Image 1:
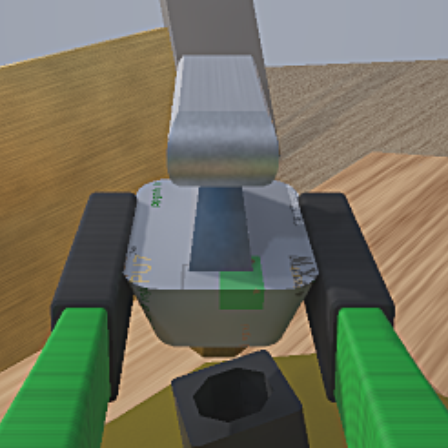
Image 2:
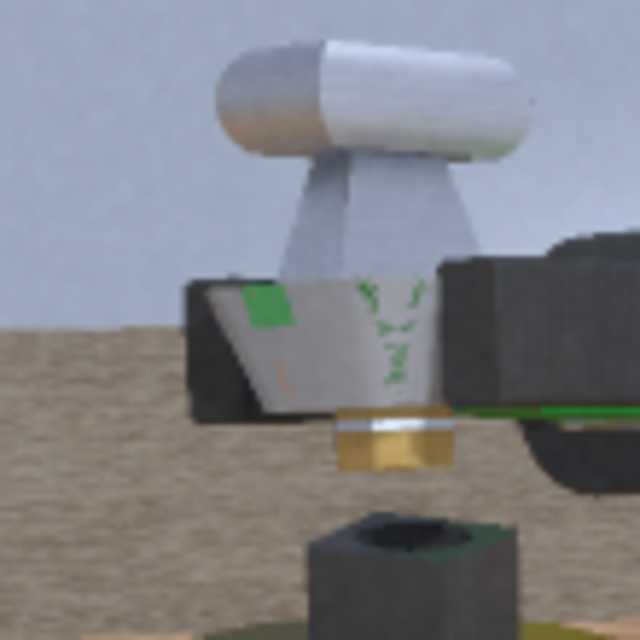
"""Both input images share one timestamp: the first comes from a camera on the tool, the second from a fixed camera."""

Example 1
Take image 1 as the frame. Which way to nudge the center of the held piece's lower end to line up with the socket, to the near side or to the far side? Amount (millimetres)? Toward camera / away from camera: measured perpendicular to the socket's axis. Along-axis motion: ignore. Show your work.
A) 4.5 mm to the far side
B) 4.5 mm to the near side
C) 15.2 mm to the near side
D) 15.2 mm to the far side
Image 1: leading end at [218, 332], socket at [232, 393]
Image 2: leading end at [395, 470], socket at [413, 536]
Let g be the gap along the axis, d the offset away from image 1's camera, and s the offset to the right in image 1
s ≈ -0.7 mm
In image 1 it looks 10.3 mm out along the axis: 0.83 g + 0.55 d = 10.3
In image 2 it looks 8.2 mm out along the axis: 0.97 g - 0.19 d + 0.14 s = 8.2
Solving: g = 9.4 mm, d = 4.5 mm
=> B
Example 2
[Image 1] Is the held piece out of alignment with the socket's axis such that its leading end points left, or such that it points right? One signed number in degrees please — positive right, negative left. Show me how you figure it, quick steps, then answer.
Leading end at [218, 332]
50 mm back along its center line: [219, 82]
If it were straight, that would be at [170, 77]
The difference has a component of 45.7 px right
At about 5.51 px/mm, that's 45.7 / 5.51 = 8.3 mm
Its rear end leans asin(8.3 / 50) = 10° that way, so its leading end points left
=> -10
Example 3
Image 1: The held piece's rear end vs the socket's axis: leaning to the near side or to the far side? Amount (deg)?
near side, 10 deg
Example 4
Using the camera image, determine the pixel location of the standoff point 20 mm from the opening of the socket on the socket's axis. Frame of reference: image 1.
[213, 289]
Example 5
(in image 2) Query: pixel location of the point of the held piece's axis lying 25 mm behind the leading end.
[385, 265]
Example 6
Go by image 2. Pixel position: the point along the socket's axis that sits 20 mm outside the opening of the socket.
[411, 378]
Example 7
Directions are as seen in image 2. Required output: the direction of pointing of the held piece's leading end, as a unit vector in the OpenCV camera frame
[0.04, 1.00, 0.07]
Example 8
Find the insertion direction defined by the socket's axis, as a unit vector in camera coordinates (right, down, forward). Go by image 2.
[-0.03, 0.96, 0.29]
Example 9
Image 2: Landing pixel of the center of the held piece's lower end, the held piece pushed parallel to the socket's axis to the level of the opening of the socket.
[396, 544]
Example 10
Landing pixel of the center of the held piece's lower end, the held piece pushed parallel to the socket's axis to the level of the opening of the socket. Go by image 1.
[226, 379]
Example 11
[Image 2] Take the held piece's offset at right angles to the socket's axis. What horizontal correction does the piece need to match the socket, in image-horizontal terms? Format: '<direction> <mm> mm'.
right 2.1 mm
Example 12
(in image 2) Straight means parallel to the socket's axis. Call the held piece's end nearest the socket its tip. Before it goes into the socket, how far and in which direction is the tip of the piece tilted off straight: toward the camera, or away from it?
13° toward the camera
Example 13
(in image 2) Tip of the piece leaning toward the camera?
Yes
